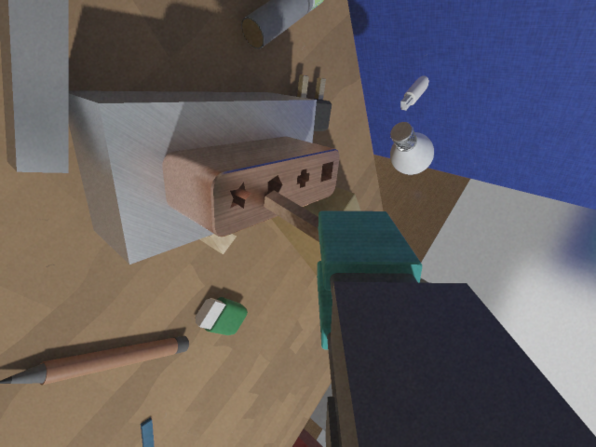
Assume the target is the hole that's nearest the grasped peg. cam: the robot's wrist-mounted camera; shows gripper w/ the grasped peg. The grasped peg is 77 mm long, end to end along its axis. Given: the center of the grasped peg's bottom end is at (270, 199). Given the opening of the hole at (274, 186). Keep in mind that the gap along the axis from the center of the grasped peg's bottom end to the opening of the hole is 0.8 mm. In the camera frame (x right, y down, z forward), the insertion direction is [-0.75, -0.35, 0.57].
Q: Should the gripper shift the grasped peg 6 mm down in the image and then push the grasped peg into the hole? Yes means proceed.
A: No. That move goes the wrong way. Tilt the grasped peg's rear end 7° up in the image and 4° closer to the camera, pivoting on its tip. Shift the grasped peg 6 mm up in the image. Then slide it straight in.
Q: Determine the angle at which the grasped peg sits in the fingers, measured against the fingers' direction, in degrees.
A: 52°
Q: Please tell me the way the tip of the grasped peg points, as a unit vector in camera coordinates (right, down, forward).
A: [-0.74, -0.47, 0.49]
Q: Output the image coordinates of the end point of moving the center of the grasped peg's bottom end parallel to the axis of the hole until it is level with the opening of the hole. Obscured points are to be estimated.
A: (269, 198)
